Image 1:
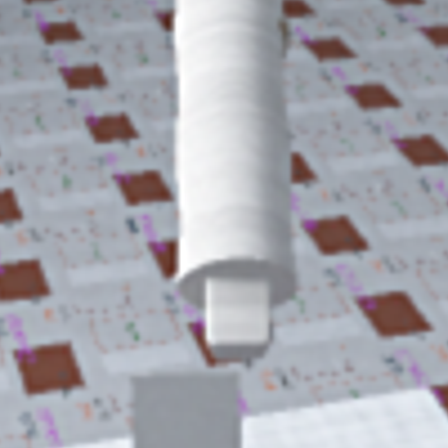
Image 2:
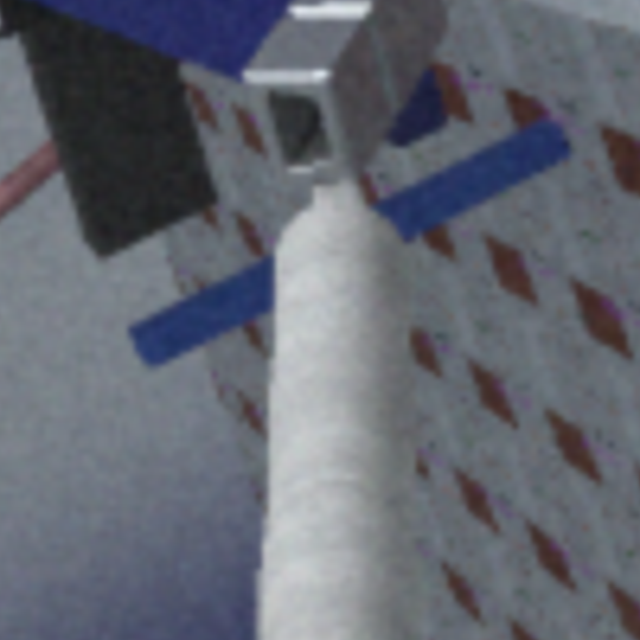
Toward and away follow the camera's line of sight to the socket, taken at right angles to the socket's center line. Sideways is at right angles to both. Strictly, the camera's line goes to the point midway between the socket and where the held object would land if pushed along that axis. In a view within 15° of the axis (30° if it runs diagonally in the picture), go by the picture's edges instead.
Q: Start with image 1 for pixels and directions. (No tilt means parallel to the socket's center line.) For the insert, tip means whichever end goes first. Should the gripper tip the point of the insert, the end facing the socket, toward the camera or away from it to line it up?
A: Away from it
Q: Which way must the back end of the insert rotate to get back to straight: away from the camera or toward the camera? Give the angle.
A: Toward the camera, 21°
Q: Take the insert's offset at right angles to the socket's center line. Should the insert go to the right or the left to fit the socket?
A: It should go to the left.
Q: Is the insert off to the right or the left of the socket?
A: It's off to the right.
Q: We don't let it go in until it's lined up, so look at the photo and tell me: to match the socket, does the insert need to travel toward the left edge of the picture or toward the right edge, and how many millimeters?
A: Toward the left edge, 5.3 mm
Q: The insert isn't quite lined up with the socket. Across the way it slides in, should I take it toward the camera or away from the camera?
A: toward
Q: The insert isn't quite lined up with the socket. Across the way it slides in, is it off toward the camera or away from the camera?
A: away
